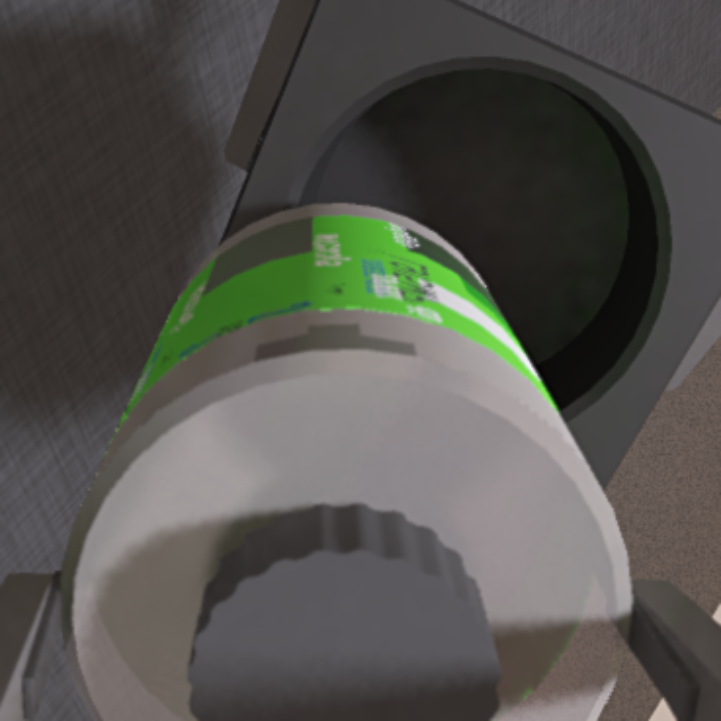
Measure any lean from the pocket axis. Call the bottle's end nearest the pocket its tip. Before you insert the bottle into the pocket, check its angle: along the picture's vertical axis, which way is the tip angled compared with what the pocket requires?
Up
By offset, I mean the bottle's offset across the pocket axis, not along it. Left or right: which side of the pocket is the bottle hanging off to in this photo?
left
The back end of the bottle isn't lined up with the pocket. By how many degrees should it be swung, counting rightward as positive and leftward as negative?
-6°
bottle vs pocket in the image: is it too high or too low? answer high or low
low
